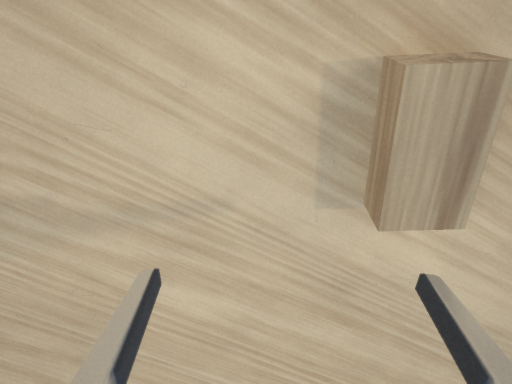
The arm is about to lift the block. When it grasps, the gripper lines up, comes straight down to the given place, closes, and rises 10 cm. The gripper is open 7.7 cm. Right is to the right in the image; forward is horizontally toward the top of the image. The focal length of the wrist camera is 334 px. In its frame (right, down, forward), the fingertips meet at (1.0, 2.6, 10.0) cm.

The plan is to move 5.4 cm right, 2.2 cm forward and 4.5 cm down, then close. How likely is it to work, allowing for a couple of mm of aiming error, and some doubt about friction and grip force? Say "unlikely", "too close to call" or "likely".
likely

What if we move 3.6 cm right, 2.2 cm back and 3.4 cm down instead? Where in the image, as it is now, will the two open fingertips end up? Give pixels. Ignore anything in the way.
(274, 258) and (457, 261)

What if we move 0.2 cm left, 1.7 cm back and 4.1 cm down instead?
(187, 237) and (365, 240)

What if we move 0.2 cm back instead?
(161, 279) and (415, 284)
